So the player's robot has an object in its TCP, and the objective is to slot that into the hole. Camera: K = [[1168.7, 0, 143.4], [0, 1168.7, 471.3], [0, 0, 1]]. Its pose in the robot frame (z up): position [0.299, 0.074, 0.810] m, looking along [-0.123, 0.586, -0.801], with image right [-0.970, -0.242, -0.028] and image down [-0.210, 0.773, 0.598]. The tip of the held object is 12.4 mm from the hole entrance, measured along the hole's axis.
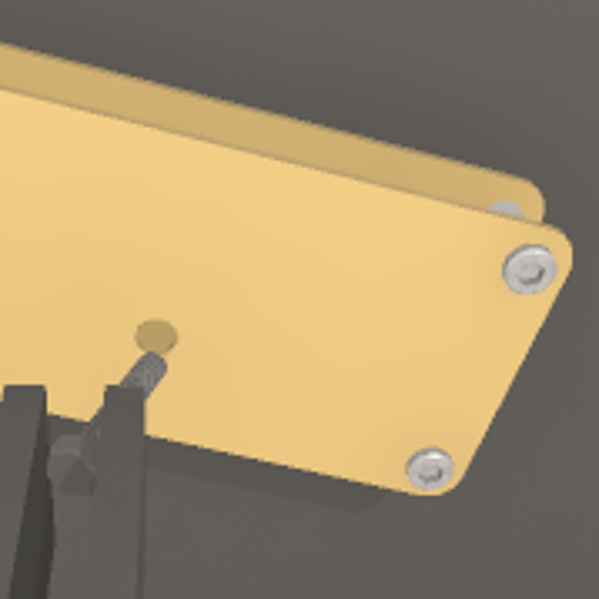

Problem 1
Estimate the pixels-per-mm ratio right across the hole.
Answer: 7.3
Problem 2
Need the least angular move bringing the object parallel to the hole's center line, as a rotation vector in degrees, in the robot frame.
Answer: [5, -20, 0]
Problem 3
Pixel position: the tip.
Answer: (153, 364)
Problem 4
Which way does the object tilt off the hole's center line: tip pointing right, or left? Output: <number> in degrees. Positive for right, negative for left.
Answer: +20
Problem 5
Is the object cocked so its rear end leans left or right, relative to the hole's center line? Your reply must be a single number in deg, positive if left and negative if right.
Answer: +20
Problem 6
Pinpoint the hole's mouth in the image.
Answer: (156, 338)
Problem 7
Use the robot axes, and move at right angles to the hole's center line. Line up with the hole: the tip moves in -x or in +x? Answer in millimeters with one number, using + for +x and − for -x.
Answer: -0.9
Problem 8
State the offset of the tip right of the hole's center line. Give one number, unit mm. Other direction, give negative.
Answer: -0.2
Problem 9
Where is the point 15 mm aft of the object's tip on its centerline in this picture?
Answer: (106, 426)
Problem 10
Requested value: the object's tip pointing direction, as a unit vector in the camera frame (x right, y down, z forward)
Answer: [0.38, -0.55, 0.74]
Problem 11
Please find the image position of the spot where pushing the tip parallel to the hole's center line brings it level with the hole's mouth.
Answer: (155, 316)
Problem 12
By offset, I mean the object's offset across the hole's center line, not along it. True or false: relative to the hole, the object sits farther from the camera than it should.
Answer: False
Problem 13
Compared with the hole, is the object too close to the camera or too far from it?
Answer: Too close
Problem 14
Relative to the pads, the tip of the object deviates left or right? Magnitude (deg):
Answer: 20° right
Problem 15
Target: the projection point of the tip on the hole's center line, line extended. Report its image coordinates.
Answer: (154, 387)
